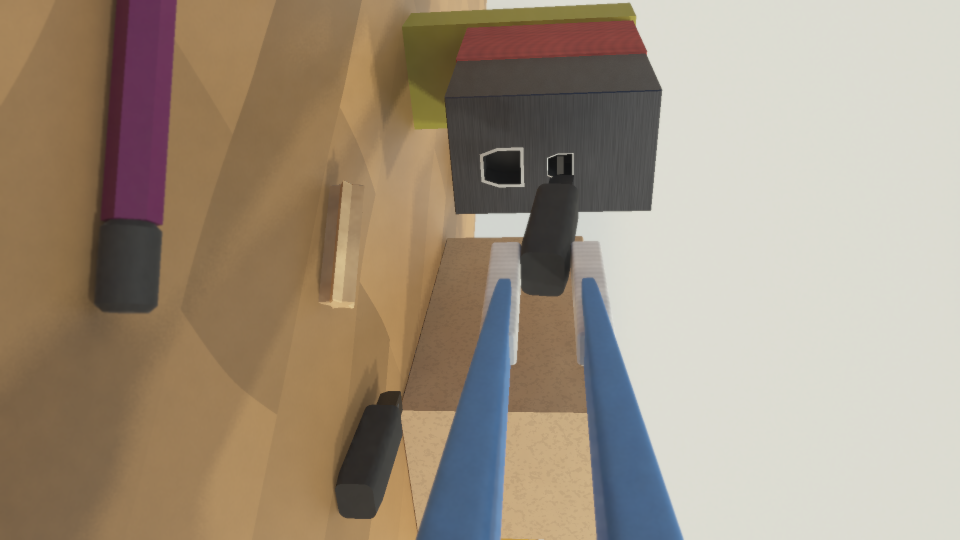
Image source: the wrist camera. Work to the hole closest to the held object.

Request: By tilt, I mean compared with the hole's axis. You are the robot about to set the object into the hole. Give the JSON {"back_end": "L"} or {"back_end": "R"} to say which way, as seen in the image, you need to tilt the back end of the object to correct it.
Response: {"back_end": "R"}
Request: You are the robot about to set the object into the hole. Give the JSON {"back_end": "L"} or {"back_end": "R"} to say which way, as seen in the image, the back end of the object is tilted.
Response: {"back_end": "L"}
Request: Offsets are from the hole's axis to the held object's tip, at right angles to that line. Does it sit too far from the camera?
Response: No.
